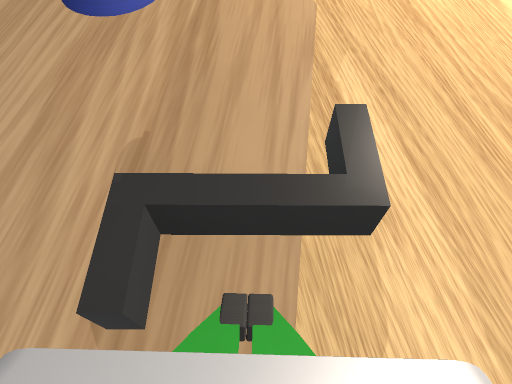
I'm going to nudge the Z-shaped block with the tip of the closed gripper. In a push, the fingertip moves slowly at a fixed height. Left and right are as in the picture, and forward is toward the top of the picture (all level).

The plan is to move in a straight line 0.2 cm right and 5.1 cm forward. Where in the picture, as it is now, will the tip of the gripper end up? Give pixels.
(252, 193)

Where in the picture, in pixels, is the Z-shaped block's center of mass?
(249, 205)

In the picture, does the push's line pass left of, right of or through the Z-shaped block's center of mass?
Through it

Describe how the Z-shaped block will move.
It slides along with almost no turn.

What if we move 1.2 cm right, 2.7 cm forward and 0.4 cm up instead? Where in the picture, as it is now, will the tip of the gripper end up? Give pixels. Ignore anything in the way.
(276, 235)

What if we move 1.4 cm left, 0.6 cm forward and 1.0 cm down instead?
(216, 291)

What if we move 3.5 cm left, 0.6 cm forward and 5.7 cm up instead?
(116, 223)
